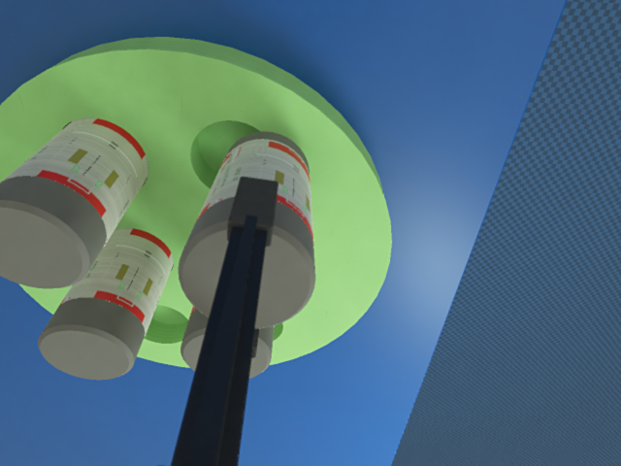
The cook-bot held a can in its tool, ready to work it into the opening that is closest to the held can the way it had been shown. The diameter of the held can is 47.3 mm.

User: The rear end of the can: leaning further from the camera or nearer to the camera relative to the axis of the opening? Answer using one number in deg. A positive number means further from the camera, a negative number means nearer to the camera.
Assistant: -8
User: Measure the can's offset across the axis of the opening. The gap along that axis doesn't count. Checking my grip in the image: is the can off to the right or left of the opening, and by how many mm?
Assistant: Right, 18.6 mm
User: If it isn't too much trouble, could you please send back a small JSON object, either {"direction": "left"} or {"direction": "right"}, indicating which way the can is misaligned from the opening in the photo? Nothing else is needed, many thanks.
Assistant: {"direction": "right"}
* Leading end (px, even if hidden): [266, 172]
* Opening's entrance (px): [234, 161]
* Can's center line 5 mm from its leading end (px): [266, 176]
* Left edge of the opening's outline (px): [190, 150]
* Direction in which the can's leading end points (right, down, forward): [-0.02, -0.52, 0.86]
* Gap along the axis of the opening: 5.6 mm
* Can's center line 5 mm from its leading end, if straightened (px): [266, 177]
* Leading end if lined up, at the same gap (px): [232, 166]
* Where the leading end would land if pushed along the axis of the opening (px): [267, 167]
